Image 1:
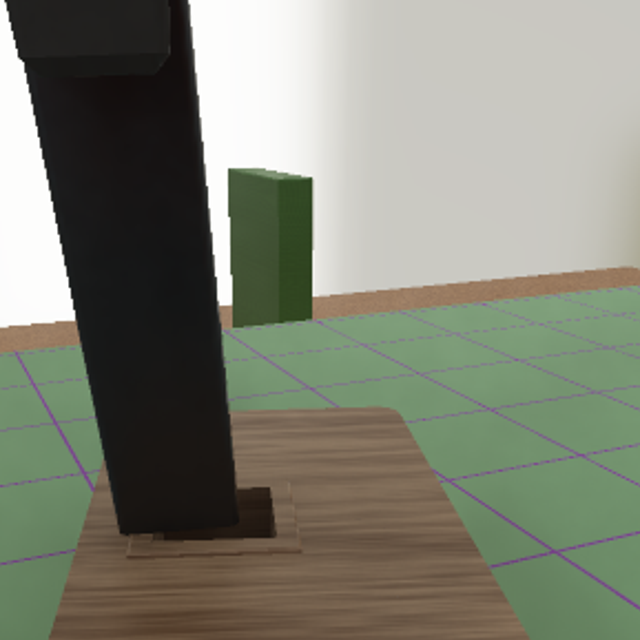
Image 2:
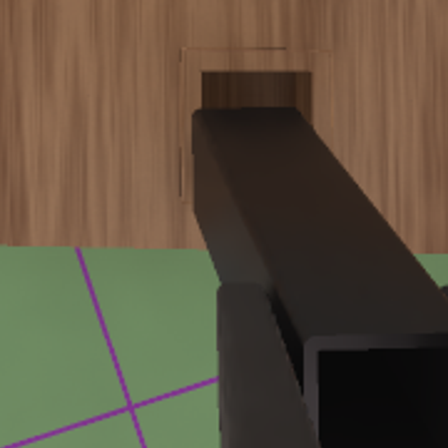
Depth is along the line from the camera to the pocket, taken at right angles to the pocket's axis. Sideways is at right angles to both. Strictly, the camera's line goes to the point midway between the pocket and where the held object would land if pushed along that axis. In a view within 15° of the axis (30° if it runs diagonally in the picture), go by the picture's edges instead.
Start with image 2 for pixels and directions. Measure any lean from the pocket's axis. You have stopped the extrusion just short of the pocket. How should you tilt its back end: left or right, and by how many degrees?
Left, 3°
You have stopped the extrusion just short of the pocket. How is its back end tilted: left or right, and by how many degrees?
Right, 3°
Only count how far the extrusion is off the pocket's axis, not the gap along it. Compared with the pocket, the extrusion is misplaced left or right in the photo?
Left
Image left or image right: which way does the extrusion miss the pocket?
Image left
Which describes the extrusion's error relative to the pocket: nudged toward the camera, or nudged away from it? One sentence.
It's nudged away from the camera.
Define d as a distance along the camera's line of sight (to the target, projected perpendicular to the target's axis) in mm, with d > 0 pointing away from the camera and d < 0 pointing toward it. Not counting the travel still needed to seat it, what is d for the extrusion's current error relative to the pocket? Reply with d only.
4.6
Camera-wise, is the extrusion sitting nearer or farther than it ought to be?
farther
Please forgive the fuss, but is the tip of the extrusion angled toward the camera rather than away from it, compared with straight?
Yes
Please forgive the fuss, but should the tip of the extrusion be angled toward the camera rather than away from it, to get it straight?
No
